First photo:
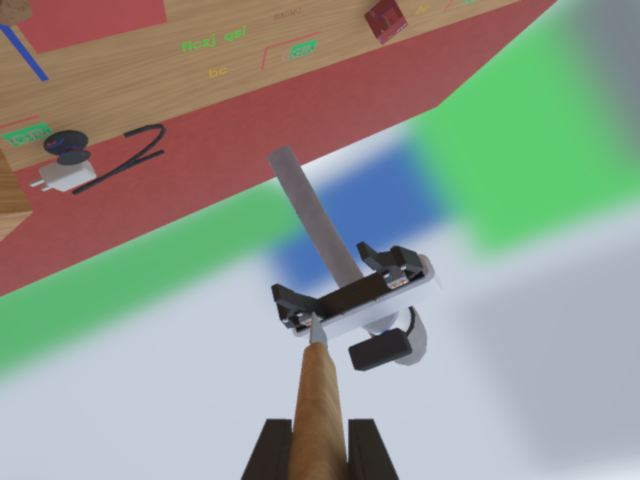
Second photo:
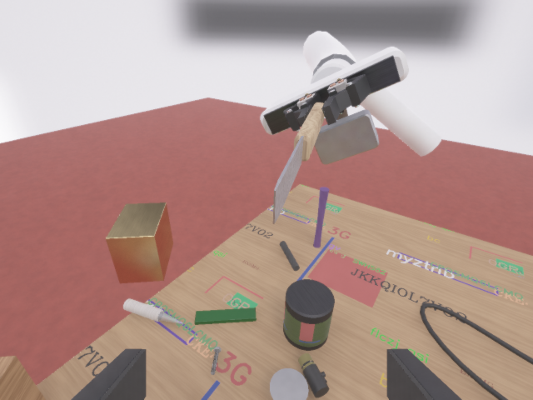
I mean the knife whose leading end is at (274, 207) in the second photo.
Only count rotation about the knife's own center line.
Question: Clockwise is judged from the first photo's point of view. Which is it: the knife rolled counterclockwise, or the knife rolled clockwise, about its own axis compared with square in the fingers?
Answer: counterclockwise
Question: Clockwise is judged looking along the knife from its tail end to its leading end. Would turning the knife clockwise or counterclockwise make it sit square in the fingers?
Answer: clockwise
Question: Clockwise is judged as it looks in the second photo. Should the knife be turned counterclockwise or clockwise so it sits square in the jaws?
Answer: counterclockwise
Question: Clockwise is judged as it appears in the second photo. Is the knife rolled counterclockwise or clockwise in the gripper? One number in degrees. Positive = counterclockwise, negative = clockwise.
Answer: -28.0
